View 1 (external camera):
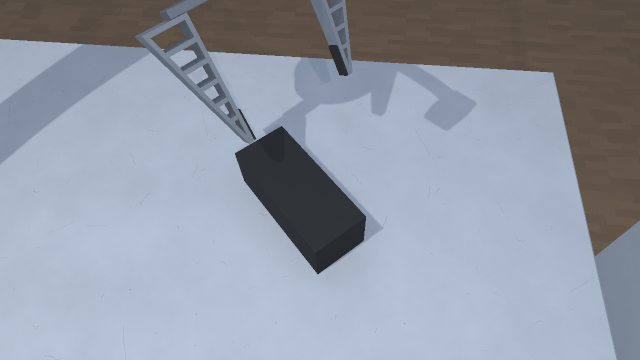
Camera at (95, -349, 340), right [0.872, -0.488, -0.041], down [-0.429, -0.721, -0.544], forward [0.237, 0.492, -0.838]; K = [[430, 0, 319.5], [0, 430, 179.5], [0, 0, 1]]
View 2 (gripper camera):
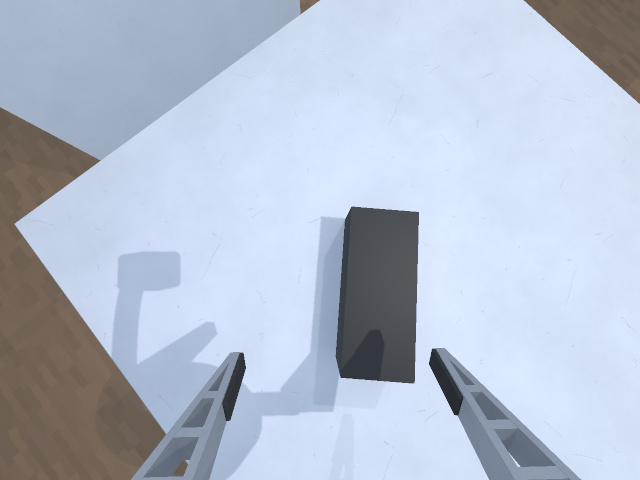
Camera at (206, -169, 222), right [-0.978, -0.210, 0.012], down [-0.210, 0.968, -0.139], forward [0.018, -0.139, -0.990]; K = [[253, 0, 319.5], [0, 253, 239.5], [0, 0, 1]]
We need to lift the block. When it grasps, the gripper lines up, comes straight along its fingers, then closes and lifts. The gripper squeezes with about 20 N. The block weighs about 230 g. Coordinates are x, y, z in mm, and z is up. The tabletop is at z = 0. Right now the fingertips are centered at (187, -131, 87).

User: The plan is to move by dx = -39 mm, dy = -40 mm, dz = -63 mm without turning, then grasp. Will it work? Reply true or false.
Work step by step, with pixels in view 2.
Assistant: Open fingertips: (330, 290) and (451, 288)
Their height above the table: 25 mm
Way in: clear.
The fingers overlap it by 26 mm from their tips.
Width at the pads: 48 mm
Once gripped, the pads press on it head-on.
Weight: about 230 g
Center of mass: (374, 289)
The pads can hold that.
Answer: true
